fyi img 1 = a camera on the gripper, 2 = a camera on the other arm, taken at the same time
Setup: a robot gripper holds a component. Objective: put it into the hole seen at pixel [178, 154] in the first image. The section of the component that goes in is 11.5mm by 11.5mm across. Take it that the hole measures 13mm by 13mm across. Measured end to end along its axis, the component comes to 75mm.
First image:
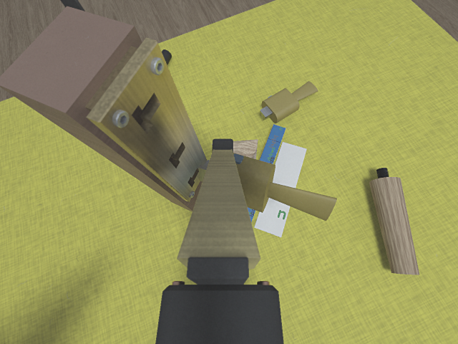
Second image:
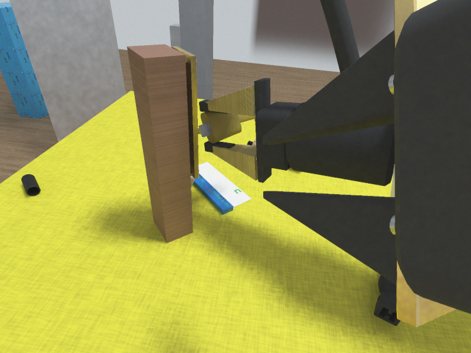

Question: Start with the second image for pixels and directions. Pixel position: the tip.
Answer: (199,131)

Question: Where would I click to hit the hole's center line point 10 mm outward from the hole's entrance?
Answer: (199,115)

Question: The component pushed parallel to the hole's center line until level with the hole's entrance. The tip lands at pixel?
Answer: (189,134)

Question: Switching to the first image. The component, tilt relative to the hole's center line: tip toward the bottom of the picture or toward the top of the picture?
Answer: down

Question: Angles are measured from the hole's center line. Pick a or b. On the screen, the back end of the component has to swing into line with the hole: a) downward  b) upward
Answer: a

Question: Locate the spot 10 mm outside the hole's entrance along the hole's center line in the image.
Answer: (194,161)

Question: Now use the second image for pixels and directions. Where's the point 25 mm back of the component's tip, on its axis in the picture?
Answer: (220,123)

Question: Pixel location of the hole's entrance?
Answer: (189,117)

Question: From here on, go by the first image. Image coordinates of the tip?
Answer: (203,168)

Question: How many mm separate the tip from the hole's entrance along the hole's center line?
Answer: 10.5 mm

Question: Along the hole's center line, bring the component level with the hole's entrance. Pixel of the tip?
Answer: (188,162)

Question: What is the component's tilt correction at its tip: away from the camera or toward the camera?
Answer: The tip needs 6° toward the camera.

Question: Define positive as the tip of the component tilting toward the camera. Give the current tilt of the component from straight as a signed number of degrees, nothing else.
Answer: -6

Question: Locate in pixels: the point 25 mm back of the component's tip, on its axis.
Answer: (240,180)

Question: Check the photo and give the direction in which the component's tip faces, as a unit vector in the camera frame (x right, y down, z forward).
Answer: [-0.91, -0.29, 0.30]

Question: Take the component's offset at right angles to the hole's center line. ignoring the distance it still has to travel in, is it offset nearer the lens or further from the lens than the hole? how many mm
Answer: further from the lens, 18.2 mm

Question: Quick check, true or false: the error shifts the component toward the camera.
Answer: False

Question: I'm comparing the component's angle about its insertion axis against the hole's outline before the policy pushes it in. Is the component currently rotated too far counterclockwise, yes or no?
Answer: No.

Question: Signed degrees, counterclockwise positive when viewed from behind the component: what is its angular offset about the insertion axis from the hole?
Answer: -25
